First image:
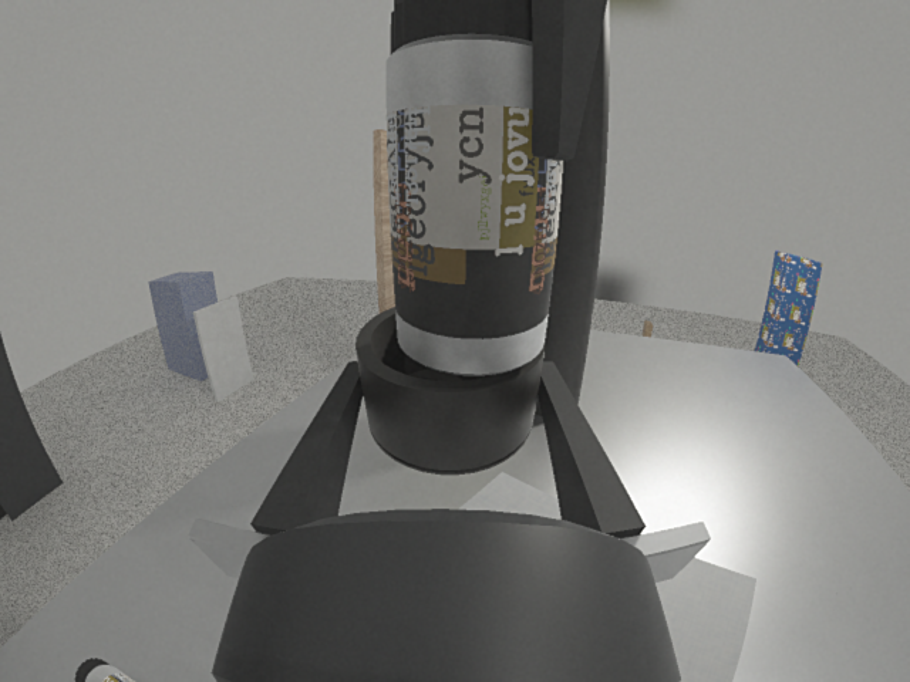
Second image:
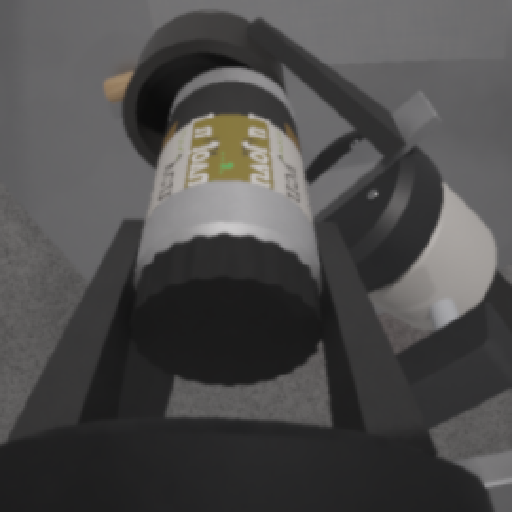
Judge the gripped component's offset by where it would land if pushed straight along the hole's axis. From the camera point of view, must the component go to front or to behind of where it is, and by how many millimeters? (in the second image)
To behind, 1 mm
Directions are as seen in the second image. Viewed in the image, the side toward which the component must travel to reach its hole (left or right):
Left
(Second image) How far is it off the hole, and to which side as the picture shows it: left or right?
10 mm to the right
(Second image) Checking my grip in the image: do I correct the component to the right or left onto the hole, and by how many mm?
Left, 10 mm
